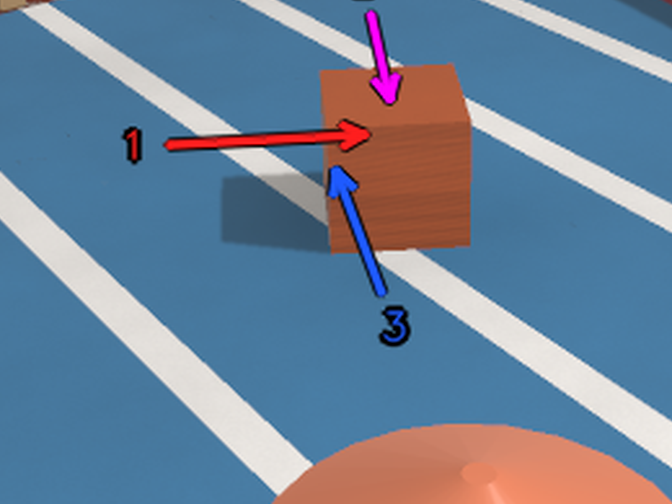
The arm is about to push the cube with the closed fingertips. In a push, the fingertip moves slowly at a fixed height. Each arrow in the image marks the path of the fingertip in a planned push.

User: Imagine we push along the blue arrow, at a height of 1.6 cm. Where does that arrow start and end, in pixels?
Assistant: From (381, 292) to (335, 171)

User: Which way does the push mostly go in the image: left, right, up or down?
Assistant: up

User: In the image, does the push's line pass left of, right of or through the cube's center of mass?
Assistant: Left of it

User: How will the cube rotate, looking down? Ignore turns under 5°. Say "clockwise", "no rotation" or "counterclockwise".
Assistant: clockwise
